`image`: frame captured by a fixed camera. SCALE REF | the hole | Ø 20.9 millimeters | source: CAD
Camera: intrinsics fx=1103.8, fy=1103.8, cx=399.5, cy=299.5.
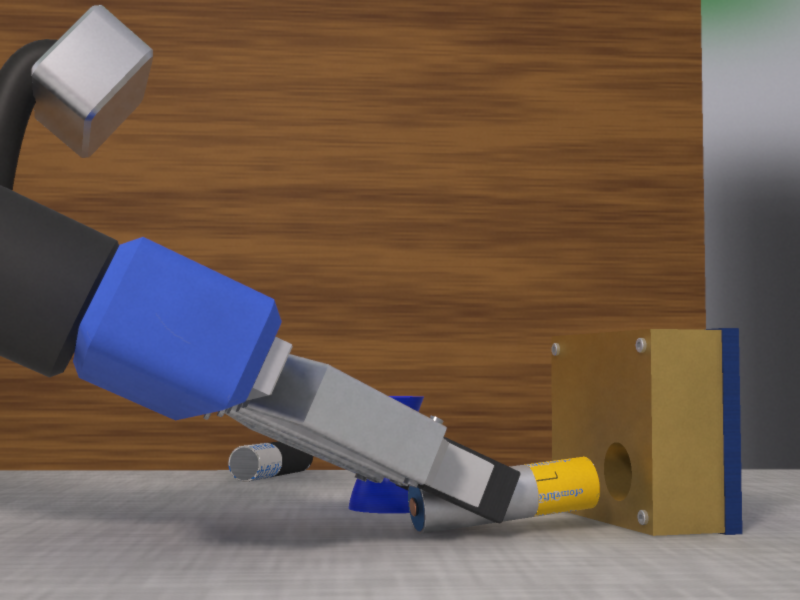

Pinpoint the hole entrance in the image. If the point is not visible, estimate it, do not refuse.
(617, 471)
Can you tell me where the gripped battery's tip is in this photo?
(588, 482)
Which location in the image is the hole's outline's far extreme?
(604, 472)
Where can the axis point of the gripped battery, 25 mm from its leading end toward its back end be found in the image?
(524, 491)
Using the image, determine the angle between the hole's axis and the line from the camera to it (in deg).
62
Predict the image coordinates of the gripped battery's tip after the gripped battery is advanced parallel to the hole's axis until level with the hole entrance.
(618, 481)
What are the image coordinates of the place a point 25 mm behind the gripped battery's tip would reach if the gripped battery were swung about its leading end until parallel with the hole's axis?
(523, 484)
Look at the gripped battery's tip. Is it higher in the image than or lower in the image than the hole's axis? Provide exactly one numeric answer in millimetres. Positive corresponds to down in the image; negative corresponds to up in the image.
4
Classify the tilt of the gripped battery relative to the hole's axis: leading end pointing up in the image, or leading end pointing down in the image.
up
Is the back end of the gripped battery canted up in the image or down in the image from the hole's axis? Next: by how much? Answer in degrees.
6° down
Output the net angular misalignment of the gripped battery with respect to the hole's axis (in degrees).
6
